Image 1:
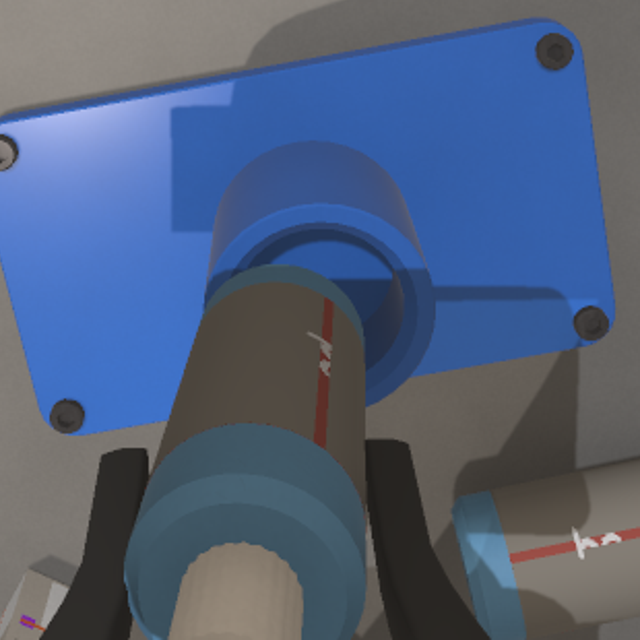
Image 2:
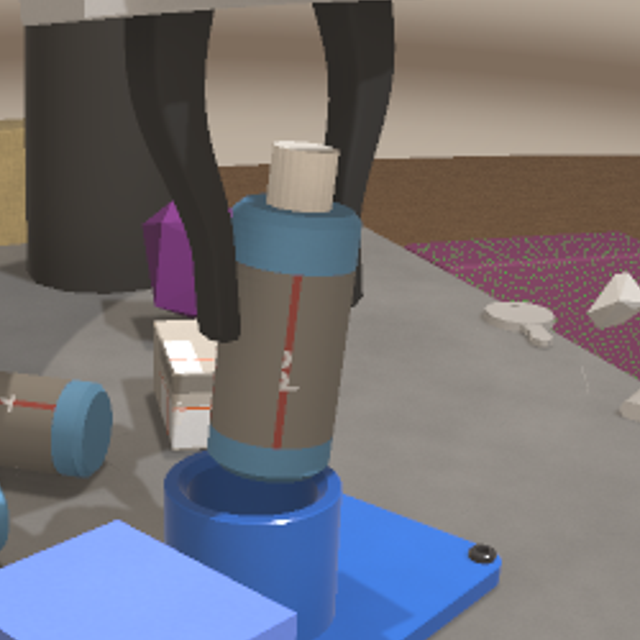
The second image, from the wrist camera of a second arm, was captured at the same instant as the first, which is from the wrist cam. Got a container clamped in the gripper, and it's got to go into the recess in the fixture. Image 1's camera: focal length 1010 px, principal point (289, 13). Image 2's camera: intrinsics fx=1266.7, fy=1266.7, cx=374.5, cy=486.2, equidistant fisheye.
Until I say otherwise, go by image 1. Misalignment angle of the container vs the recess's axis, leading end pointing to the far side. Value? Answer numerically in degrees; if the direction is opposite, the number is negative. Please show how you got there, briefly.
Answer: Leading end at (282, 335)
50 mm back along its center line: (247, 556)
If it were straight, that would be at (286, 564)
The difference has a component of 9.1 px to the near side
At about 7.75 px/mm, that's 9.1 / 7.75 = 1.2 mm
Its rear end leans asin(1.2 / 50) = 1° that way, so its leading end points to the far side
So: 1

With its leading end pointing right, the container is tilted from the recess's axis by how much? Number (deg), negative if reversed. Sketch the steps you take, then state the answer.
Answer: Leading end at (282, 335)
50 mm back along its center line: (247, 556)
If it were straight, that would be at (286, 564)
The difference has a component of 38.2 px left
At about 8.92 px/mm, that's 38.2 / 8.92 = 4.3 mm
Its rear end leans asin(4.3 / 50) = 5° that way, so its leading end points right
So: 5

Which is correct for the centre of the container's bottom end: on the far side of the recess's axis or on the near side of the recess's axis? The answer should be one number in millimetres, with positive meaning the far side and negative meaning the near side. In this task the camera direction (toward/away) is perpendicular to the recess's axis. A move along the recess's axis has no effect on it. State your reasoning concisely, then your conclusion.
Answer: Image 1: leading end at (282, 335), recess at (319, 314)
Image 2: leading end at (267, 461), recess at (253, 481)
Let g be the gap along the axis, d the offset away from image 1's camera, and s the offset to the right in image 1
s ≈ -6.3 mm
In image 1 it looks 2.7 mm out along the axis: 0.48 g + 0.88 d + 0.03 s = 2.7
In image 2 it looks 4.3 mm out along the axis: 0.9 g + 0.32 d - 0.3 s = 4.3
Solving: g = 1.9 mm, d = 2.3 mm
So: 2.3

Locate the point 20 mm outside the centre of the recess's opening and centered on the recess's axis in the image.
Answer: (326, 383)

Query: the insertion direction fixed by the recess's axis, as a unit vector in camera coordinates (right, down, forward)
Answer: [-0.02, -0.20, 0.98]

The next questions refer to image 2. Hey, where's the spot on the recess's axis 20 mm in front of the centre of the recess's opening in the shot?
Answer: (255, 393)

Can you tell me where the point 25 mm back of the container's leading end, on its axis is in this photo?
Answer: (280, 351)

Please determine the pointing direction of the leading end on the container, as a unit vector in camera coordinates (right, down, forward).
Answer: [-0.14, 0.91, 0.39]

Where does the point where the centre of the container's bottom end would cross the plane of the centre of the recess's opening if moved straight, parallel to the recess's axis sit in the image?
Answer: (267, 469)

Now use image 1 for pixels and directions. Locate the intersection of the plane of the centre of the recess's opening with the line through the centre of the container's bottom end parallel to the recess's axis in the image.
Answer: (281, 329)

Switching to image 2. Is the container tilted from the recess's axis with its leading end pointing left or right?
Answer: Left
